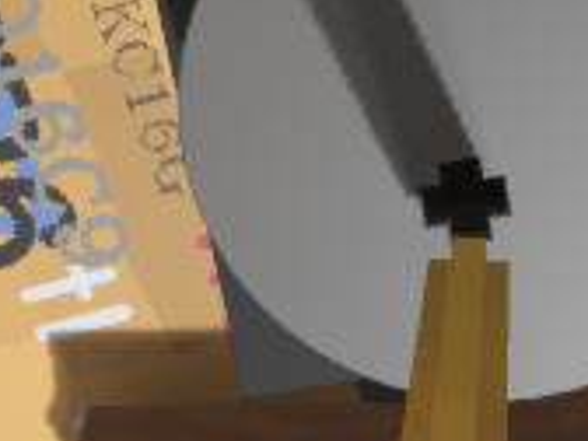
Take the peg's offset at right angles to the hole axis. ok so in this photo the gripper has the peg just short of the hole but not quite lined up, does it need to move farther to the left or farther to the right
farther to the left
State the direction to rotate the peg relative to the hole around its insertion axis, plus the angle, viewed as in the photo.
counterclockwise, 11°
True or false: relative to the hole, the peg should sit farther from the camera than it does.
False
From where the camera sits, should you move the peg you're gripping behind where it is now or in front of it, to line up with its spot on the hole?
In front
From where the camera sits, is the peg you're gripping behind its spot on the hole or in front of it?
Behind
